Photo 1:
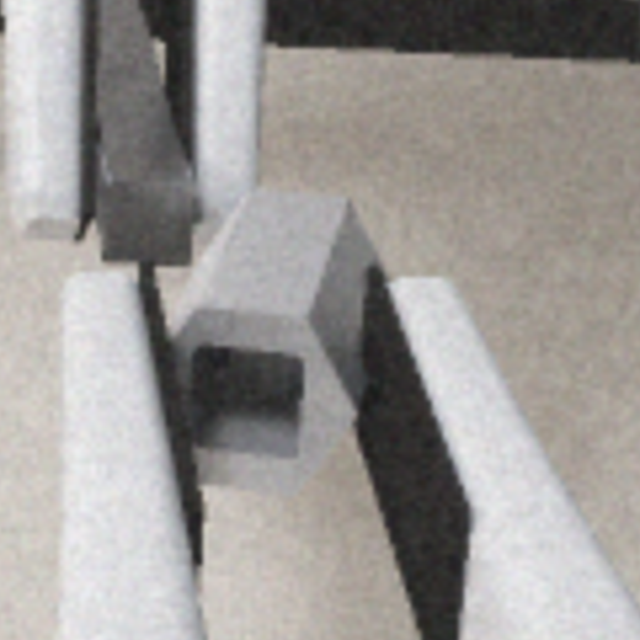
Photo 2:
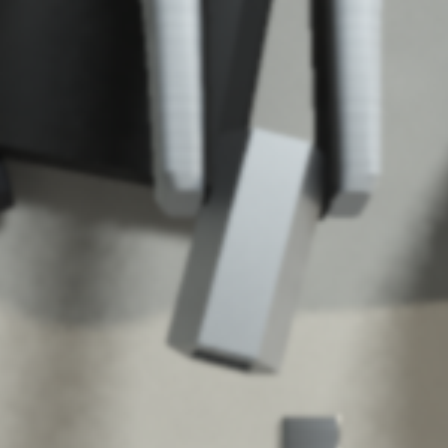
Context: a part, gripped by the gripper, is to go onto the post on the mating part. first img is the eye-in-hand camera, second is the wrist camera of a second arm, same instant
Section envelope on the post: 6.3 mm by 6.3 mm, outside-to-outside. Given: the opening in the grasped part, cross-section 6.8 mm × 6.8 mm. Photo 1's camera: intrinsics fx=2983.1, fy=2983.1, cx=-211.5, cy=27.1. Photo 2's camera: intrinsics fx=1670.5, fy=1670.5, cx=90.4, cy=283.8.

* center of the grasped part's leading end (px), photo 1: [294, 271]
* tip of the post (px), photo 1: [149, 223]
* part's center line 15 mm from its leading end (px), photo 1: [267, 344]
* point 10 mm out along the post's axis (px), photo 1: [162, 277]
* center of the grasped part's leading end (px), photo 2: [221, 360]
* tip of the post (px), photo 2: [307, 421]
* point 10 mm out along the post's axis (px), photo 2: [305, 332]
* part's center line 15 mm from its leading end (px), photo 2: [254, 234]
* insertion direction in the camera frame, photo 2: [0.00, 0.97, -0.23]
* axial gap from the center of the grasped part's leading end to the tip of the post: 6.9 mm
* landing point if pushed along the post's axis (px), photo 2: [222, 421]
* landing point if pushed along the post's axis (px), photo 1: [281, 234]
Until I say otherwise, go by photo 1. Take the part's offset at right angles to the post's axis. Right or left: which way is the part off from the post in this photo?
It's off to the right.
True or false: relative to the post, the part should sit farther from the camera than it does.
False
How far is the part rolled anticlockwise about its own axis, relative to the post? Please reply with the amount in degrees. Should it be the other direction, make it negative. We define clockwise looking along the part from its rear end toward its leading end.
+1
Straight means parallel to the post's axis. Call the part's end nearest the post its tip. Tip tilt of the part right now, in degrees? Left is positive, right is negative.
-13°
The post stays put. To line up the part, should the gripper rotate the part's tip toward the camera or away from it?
Rotate the tip 8° toward the camera.
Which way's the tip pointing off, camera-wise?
Away from the camera.
